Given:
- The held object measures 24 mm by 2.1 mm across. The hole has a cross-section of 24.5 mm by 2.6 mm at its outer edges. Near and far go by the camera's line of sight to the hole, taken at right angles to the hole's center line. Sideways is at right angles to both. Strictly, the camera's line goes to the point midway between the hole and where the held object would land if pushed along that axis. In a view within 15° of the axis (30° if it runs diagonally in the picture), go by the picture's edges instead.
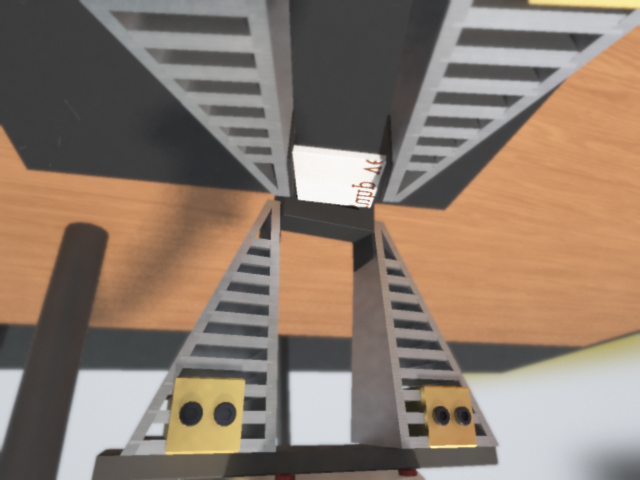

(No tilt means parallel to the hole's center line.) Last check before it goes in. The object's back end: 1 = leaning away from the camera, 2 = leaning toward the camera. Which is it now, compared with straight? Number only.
2

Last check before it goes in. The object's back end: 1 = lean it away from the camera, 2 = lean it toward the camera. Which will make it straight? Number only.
1

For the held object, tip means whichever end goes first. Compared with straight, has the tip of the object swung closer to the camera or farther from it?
farther

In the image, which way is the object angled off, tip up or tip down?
Tip down

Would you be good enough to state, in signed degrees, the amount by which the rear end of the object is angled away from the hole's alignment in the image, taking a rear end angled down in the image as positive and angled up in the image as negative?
-15°

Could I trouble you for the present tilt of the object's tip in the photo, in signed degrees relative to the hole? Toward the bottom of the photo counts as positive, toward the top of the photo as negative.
+15°

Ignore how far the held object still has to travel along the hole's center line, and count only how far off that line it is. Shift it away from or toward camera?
Away

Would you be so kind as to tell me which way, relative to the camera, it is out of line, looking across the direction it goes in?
Toward the camera

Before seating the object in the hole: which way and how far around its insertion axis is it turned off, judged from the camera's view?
clockwise 4°

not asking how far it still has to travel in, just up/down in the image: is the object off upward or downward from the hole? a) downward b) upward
a

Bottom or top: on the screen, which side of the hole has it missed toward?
bottom

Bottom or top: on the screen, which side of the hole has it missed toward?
bottom

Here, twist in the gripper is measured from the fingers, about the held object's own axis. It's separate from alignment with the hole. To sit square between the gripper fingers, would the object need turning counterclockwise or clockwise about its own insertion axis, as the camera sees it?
Counterclockwise
